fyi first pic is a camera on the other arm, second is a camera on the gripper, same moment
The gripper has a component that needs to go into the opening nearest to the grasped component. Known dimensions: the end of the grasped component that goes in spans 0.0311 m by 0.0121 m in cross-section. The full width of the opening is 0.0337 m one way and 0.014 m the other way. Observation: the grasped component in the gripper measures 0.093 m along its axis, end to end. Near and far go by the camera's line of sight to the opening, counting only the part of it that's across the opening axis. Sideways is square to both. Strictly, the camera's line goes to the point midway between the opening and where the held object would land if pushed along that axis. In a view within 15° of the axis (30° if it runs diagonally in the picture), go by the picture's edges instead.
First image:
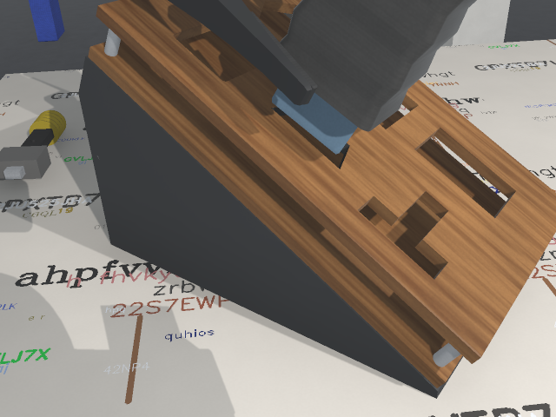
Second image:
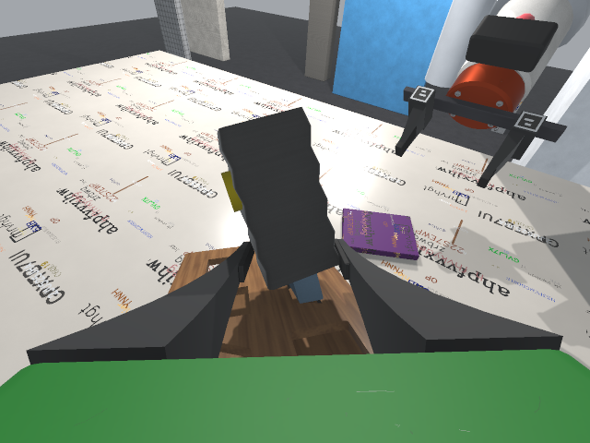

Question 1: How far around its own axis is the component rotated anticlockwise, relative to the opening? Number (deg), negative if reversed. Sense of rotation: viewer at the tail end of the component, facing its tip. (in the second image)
4

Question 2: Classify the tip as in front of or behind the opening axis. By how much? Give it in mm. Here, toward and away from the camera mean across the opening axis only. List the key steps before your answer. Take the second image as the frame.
The second image: tip at (303, 290), opening at (301, 289)
The first image: tip at (310, 124), opening at (315, 131)
Let g be the gap along the axis, d the offset away from the second image's camera, and s the offset to the right in the second image
s ≈ 1.3 mm
In the second image it looks -0.2 mm out along the axis: 0.87 g + 0.49 d = -0.2
In the first image it looks -3.0 mm across the axis (right is positive): 0.88 d - 0.48 s = -3.0
Solving: g = 1.3 mm, d = -2.7 mm
Final answer: in front, 2.7 mm

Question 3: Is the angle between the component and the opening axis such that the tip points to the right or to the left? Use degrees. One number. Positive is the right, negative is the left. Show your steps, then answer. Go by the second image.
Tip at (303, 290)
50 mm back along its center line: (280, 207)
If it were straight, that would be at (298, 203)
The difference has a component of 18.2 px to the left
At about 1.95 px/mm, that's 18.2 / 1.95 = 9.3 mm
Its tail end leans asin(9.3 / 50) = 11° that way, so its tip points to the right
Final answer: 11

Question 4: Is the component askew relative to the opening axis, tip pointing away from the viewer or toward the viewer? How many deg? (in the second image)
away, 3 degrees
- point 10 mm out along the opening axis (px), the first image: (327, 111)
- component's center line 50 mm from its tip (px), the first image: (389, 2)
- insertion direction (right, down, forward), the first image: [-0.37, 0.60, 0.71]
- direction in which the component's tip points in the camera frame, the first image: [-0.47, 0.68, 0.56]
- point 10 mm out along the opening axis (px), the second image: (300, 274)
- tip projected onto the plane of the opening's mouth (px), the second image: (303, 292)
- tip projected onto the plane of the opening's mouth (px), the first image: (308, 126)
